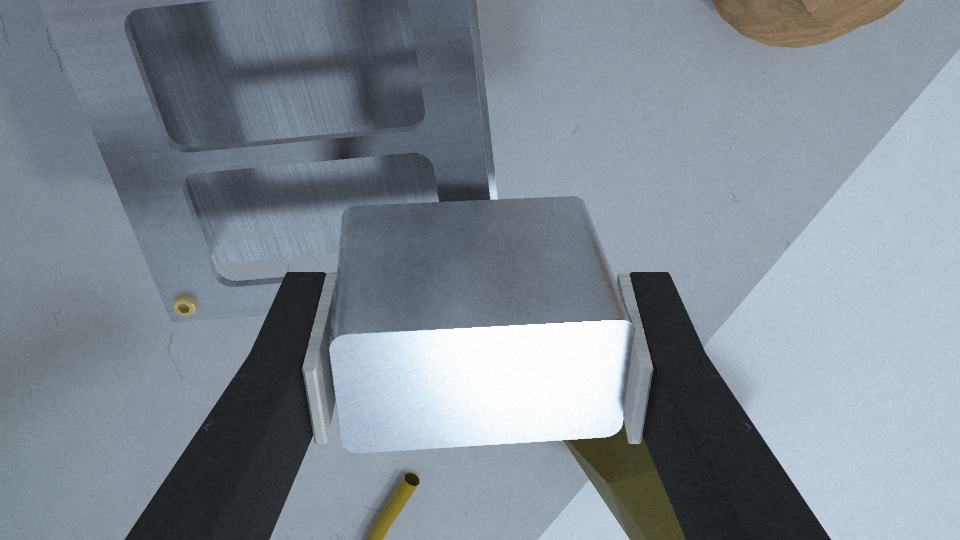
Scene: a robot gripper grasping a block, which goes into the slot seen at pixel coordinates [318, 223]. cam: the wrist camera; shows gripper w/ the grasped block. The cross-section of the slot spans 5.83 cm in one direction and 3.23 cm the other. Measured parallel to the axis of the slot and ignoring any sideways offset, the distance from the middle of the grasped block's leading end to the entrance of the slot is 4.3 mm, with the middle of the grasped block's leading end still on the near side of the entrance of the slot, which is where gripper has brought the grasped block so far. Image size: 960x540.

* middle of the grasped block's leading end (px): [465, 256]
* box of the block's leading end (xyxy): [340, 195, 587, 313]
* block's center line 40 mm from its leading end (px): [480, 366]
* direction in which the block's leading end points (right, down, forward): [-0.09, -0.56, 0.82]
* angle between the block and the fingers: 5.2 deg
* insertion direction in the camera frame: [0.00, -0.59, 0.81]
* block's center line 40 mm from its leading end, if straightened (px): [463, 371]
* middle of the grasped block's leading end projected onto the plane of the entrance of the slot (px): [465, 246]
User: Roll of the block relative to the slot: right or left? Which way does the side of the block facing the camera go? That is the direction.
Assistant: right
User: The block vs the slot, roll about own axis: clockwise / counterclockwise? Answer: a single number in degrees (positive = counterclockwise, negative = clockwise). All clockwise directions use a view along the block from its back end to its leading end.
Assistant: -6.0
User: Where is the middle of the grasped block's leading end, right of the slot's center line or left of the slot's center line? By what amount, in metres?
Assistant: right, 0.035 m
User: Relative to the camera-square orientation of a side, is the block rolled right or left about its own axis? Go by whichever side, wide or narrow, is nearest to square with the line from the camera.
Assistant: right
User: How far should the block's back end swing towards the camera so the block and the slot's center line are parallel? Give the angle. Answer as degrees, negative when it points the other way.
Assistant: -2.4
